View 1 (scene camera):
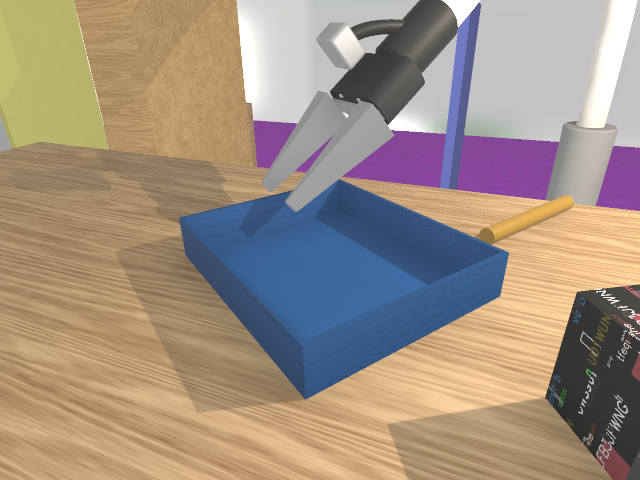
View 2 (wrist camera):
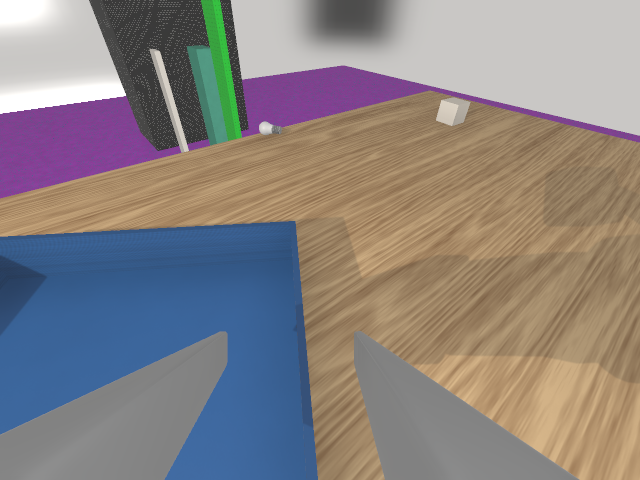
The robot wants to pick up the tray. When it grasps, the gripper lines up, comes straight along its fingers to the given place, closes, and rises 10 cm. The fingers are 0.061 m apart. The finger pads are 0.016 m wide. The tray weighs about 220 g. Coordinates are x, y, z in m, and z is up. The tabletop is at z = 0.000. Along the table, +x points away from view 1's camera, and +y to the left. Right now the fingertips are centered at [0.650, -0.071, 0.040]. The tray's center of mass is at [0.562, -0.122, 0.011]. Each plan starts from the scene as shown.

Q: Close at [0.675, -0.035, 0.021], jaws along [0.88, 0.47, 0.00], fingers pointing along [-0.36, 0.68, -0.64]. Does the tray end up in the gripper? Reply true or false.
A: false

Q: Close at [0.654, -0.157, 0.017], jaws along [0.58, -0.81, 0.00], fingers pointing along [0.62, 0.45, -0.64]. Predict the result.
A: It's held firmly, and lifts cleanly.

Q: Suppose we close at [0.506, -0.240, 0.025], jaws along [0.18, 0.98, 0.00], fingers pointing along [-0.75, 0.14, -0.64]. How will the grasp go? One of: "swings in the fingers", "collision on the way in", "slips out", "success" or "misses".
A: swings in the fingers

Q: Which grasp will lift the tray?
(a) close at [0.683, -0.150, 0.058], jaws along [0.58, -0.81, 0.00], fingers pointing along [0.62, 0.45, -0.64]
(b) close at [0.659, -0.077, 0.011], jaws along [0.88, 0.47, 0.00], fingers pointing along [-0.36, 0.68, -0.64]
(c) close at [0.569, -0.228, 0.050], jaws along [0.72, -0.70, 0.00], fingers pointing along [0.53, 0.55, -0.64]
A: (b)

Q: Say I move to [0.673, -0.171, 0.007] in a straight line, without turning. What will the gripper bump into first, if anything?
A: The tray

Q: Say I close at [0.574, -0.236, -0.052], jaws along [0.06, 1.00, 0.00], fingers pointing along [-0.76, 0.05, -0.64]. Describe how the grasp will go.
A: A finger hits the table on the way in.

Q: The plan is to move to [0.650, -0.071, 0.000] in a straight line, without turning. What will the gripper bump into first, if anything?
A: The tray
